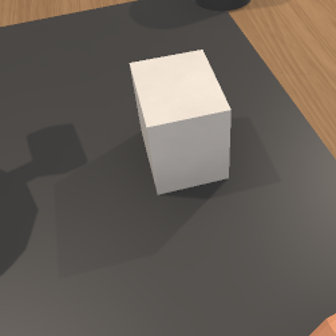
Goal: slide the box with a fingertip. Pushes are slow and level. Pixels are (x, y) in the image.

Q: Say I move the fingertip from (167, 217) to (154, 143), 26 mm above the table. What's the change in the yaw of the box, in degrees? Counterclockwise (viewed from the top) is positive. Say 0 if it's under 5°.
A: -44
